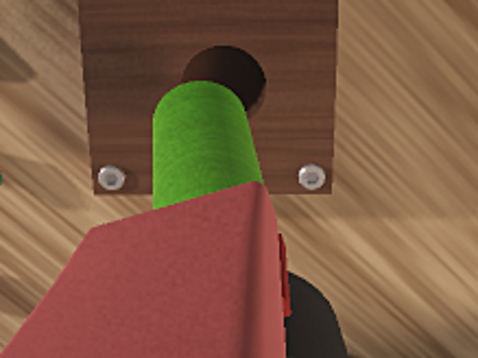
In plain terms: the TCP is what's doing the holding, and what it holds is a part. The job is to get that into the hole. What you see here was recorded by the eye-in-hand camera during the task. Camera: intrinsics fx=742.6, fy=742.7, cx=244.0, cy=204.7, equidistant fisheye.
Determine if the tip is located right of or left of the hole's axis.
Left
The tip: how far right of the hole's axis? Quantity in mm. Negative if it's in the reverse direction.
-4
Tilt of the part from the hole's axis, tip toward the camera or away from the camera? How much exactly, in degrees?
6° toward
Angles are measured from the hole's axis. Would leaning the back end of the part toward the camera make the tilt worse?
No
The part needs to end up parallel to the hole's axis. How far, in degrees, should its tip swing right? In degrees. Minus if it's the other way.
+8
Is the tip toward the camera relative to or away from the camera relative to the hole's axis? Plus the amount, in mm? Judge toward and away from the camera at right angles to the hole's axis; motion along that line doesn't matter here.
2 mm away
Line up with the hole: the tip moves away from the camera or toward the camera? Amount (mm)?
2 mm toward
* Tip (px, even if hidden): (199, 121)
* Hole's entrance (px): (223, 87)
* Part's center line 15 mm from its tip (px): (203, 153)
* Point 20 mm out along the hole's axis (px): (220, 112)
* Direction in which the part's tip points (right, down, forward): [-0.11, -0.53, 0.84]
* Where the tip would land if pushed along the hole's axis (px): (205, 92)
